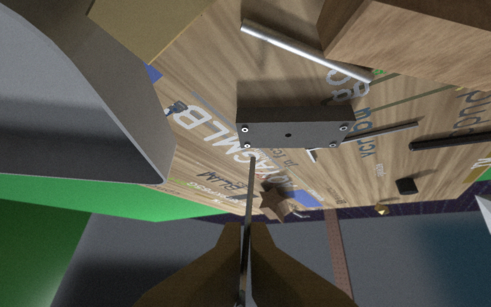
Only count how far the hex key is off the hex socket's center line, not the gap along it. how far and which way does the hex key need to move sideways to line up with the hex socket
23.9 mm right

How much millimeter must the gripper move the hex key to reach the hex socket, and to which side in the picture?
23.9 mm to the right

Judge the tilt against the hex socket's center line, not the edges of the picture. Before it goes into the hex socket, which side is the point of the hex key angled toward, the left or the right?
It's angled toward the right.

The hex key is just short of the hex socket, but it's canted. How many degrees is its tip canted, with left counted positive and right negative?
-3°

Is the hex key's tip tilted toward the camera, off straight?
Yes.

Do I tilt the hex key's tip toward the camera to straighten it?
No.

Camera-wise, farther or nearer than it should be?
Farther

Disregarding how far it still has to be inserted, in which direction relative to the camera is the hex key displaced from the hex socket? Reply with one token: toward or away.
away
